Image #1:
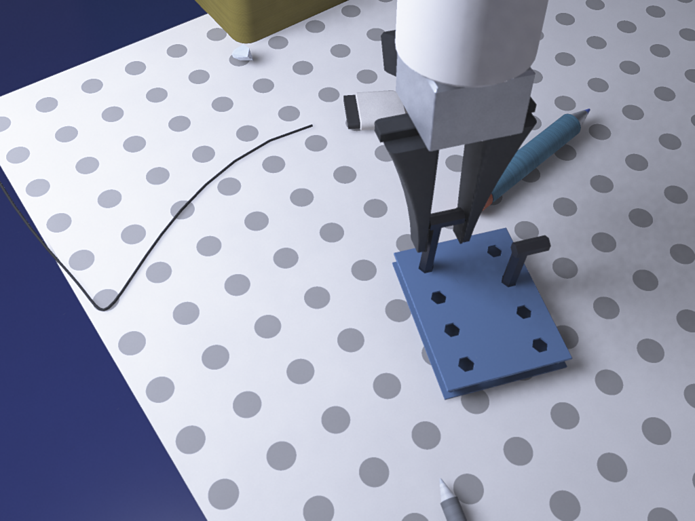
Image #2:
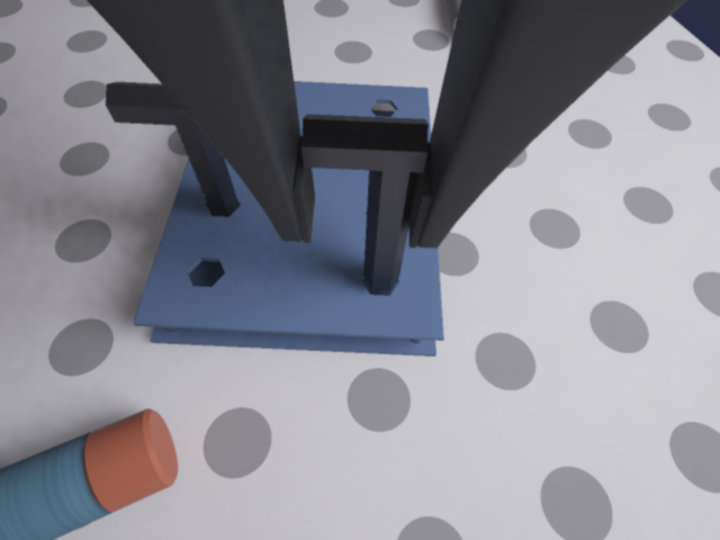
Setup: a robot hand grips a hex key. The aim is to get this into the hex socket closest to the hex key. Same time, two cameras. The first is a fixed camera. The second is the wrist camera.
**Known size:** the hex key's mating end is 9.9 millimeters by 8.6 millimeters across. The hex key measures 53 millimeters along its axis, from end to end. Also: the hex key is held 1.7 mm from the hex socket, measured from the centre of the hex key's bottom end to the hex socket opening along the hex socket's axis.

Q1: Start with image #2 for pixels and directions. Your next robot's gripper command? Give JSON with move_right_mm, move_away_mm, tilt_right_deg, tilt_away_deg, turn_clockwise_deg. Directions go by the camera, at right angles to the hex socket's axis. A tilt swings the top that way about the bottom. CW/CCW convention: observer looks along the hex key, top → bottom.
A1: {"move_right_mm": -0.2, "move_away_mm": 0.1, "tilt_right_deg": 0, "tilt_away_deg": 0, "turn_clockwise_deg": 0}
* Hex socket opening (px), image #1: (426, 266)
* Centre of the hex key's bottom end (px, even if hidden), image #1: (426, 265)
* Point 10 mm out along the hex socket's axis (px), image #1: (427, 258)
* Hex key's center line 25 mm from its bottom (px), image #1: (430, 243)
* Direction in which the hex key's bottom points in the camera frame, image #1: [-0.03, 0.56, 0.83]
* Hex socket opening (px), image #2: (380, 280)
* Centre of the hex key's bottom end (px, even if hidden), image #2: (381, 277)
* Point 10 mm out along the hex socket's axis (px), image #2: (382, 261)
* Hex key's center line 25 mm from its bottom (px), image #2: (387, 222)
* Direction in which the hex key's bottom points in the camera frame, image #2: [-0.02, 0.52, 0.85]
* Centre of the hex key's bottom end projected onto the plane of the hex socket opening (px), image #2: (380, 280)
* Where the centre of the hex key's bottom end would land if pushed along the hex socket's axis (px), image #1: (425, 266)
